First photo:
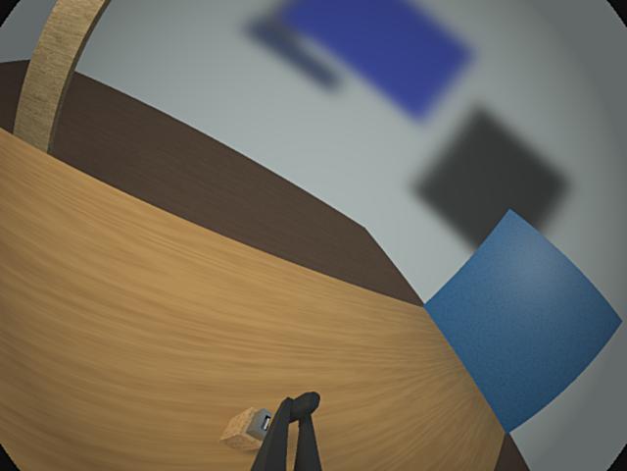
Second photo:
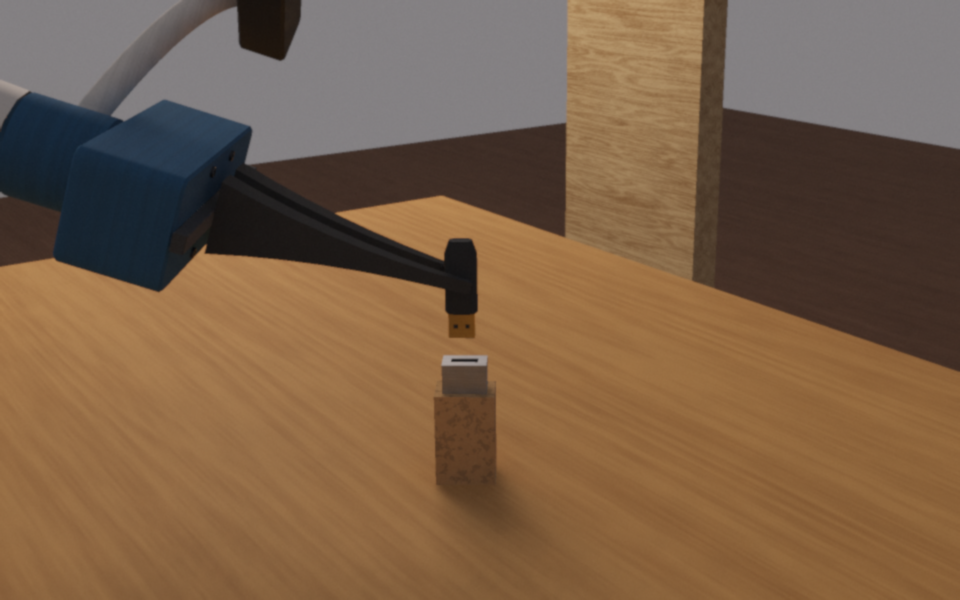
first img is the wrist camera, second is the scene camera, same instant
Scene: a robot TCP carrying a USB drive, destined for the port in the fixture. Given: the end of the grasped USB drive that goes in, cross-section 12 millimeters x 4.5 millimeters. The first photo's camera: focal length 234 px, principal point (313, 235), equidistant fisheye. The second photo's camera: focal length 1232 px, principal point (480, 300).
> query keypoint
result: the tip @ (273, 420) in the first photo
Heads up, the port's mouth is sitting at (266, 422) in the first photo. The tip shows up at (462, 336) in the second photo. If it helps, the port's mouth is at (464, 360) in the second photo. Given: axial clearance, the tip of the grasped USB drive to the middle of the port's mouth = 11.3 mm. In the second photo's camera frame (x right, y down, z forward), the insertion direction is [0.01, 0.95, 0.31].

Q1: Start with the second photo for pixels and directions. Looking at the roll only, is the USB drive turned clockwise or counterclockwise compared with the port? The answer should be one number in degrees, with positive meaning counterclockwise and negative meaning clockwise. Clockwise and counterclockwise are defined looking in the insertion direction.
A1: 0

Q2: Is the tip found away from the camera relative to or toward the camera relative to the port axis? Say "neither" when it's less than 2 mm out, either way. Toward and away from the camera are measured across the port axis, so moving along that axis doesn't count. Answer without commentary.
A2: neither
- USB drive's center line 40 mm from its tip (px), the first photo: (308, 403)
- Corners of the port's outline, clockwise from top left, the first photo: (266, 414), (271, 418), (266, 431), (260, 427)
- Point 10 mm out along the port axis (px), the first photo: (273, 419)
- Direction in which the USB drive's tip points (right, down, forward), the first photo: [-0.60, 0.73, 0.32]
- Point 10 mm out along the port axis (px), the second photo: (464, 339)
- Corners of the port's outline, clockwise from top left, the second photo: (451, 358), (478, 358), (478, 362), (450, 362)
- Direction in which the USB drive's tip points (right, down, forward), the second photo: [0.01, 0.95, 0.31]
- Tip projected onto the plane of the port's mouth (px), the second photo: (462, 359)
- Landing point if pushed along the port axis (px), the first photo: (265, 423)
